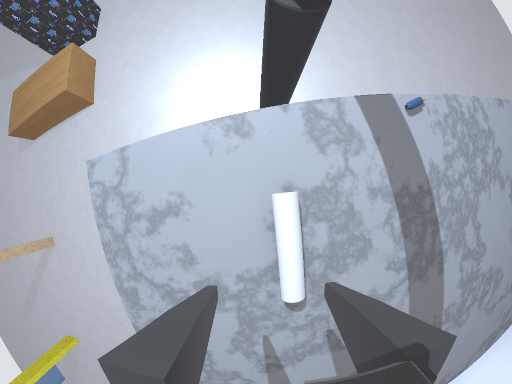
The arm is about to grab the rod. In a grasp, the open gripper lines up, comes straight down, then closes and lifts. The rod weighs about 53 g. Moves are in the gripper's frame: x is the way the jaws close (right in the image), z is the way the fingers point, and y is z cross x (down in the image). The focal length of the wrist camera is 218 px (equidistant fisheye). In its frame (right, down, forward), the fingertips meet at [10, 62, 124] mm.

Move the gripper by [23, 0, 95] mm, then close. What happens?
It's held firmly, and lifts cleanly.

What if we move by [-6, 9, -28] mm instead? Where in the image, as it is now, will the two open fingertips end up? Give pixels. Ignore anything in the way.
[200, 329] and [327, 326]

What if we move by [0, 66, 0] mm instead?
[224, 364] and [313, 360]

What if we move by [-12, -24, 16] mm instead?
[202, 248] and [303, 248]

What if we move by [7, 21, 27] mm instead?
[234, 299] and [320, 296]

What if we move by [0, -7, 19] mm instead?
[221, 270] and [317, 268]

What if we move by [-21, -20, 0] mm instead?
[183, 260] and [294, 262]

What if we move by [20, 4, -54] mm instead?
[247, 358] and [393, 337]

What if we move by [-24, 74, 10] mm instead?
[198, 359] and [281, 362]
